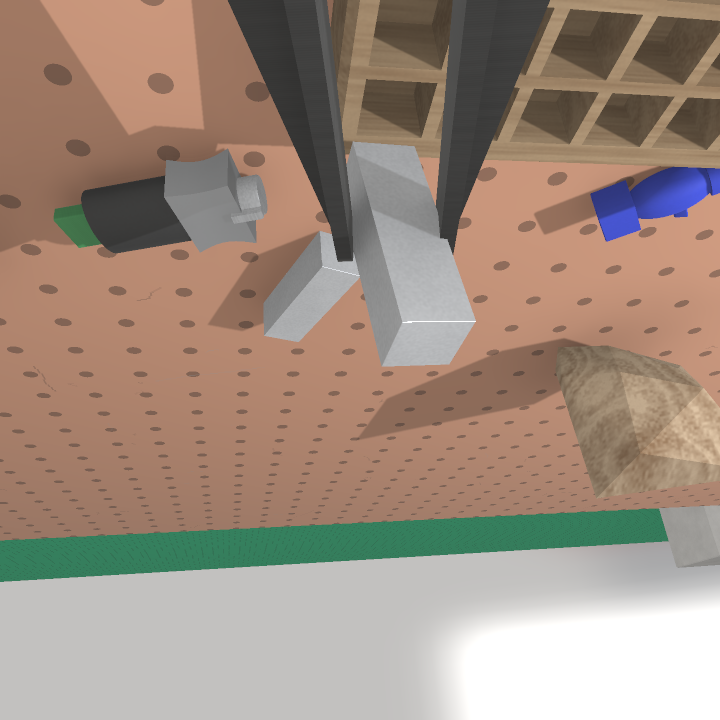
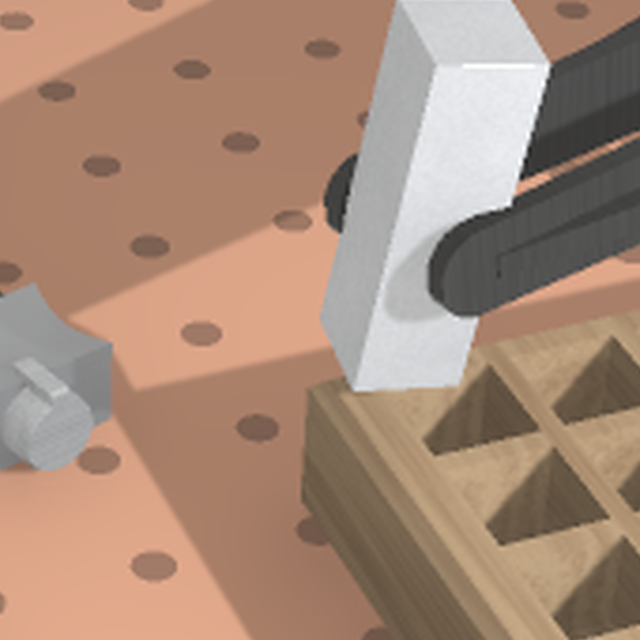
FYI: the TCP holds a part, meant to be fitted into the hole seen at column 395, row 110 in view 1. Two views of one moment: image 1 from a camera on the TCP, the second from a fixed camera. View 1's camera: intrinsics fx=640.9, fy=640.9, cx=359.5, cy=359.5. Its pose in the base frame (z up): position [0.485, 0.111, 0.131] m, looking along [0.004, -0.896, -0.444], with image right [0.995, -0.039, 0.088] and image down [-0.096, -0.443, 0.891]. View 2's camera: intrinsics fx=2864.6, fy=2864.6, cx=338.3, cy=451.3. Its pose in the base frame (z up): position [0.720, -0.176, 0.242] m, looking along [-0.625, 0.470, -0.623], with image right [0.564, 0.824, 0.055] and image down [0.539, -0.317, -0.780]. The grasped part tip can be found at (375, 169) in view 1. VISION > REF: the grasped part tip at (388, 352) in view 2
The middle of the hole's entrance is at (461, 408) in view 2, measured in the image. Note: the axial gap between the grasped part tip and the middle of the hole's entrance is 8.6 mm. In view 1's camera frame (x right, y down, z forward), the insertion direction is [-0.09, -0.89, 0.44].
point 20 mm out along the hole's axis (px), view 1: (406, 180)
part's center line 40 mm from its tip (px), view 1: (417, 310)
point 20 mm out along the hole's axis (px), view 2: (475, 279)
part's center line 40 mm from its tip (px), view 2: (458, 87)
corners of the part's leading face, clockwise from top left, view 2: (319, 319), (422, 315), (459, 386), (353, 392)
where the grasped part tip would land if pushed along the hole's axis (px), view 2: (384, 407)
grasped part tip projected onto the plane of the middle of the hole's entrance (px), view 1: (372, 141)
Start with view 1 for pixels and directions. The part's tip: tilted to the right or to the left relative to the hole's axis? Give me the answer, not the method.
left
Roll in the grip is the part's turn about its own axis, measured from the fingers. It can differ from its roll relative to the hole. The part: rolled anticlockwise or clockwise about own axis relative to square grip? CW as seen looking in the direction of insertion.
clockwise
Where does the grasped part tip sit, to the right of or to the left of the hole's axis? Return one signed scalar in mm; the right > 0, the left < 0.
-6.1
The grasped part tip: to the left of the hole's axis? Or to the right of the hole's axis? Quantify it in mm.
left, 6.1 mm
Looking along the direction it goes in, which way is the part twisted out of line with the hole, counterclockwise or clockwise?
It's twisted 6° clockwise out of line.
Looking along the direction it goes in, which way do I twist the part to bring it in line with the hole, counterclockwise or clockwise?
Twist it 6° counterclockwise.
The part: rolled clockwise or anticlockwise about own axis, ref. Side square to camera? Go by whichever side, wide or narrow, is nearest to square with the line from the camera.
clockwise
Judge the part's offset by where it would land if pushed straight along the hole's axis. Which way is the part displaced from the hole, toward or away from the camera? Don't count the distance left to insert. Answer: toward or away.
away
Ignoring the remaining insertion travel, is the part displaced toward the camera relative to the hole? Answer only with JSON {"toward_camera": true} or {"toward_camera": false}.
{"toward_camera": false}
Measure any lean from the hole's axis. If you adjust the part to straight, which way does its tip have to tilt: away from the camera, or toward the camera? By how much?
Toward the camera, 5 degrees
